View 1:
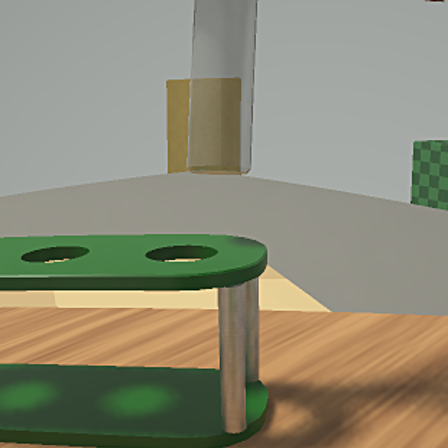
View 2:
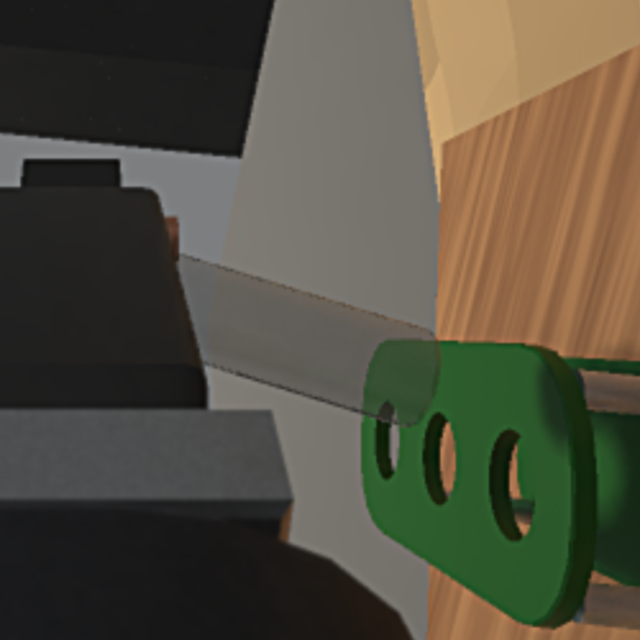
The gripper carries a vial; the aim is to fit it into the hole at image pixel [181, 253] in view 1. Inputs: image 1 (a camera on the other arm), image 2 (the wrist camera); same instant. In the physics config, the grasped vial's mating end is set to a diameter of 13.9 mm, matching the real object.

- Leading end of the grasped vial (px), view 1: (218, 172)
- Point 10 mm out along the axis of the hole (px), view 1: (180, 205)
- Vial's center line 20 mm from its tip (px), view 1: (222, 83)
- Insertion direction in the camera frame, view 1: [-0.02, 0.92, 0.40]
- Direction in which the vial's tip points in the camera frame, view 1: [-0.03, 0.98, 0.22]
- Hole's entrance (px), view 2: (510, 484)
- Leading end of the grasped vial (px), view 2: (421, 379)
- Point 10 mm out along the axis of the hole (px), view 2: (440, 476)
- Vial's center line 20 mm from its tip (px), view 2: (282, 336)
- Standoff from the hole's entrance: 15.1 mm
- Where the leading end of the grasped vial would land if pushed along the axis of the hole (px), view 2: (530, 391)
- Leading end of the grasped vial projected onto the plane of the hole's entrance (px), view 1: (219, 239)
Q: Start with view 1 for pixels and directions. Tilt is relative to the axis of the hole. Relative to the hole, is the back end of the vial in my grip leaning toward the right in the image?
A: Yes
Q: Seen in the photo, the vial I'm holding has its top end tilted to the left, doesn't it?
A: No
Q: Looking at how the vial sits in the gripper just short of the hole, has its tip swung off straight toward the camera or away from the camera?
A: Its tip has swung 10.7° toward the camera.
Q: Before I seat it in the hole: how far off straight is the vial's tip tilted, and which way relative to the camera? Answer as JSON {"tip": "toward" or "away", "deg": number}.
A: {"tip": "toward", "deg": 10.7}
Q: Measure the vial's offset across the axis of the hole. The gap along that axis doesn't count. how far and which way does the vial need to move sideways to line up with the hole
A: 8.3 mm left
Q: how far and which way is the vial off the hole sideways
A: 8.3 mm right
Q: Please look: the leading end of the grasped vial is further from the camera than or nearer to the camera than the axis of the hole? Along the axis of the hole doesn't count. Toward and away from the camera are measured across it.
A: Further
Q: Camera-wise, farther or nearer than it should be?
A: Farther
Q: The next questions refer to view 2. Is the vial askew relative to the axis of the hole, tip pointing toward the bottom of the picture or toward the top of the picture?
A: Down
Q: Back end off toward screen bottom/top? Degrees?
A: Toward screen top, 11.0°
